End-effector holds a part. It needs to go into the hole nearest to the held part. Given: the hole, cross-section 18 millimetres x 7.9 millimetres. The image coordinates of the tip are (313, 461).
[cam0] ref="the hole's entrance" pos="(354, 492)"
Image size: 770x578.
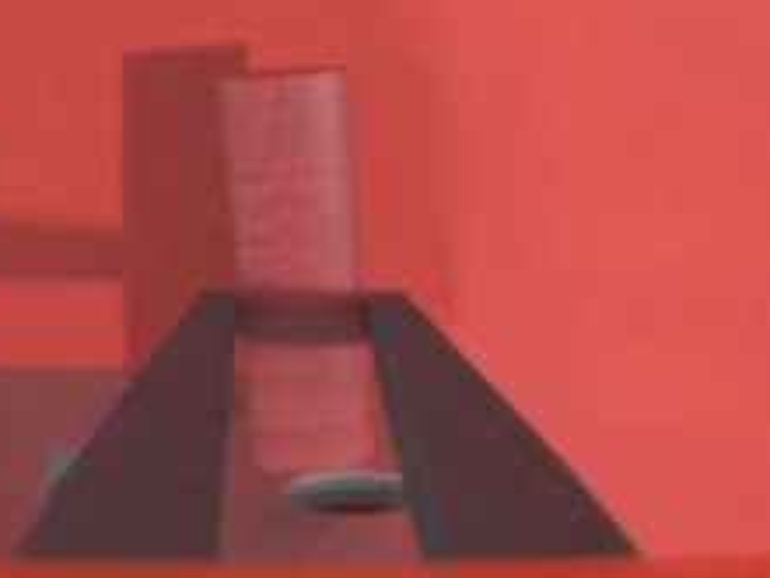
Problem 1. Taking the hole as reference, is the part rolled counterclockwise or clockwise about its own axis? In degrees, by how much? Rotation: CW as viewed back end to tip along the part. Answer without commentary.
0°

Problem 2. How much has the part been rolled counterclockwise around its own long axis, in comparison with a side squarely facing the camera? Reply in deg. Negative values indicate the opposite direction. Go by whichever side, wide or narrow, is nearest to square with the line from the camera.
-1

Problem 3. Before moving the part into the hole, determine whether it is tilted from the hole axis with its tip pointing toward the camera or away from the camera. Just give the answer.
Toward

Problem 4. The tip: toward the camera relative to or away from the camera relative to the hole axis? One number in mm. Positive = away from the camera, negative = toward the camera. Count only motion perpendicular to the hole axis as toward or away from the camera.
-0.4

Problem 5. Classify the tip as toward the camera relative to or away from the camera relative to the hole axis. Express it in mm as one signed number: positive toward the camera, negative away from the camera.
+0.4

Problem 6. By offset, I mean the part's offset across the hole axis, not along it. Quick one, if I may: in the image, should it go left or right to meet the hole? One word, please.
right

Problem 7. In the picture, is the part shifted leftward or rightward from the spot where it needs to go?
It's shifted leftward.

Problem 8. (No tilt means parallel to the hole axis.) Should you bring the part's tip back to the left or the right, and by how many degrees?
The left, 6°

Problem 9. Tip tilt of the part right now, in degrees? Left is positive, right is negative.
-6°

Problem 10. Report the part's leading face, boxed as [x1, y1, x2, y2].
[255, 450, 371, 473]

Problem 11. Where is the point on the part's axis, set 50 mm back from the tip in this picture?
(283, 80)

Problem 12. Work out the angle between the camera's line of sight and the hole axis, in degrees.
49°

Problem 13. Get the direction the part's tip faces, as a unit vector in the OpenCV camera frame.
[0.08, 0.92, 0.37]

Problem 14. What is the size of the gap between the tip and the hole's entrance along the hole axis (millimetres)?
5.4 mm

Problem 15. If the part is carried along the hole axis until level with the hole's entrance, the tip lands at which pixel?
(312, 492)

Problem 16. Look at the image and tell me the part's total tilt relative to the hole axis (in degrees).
12°
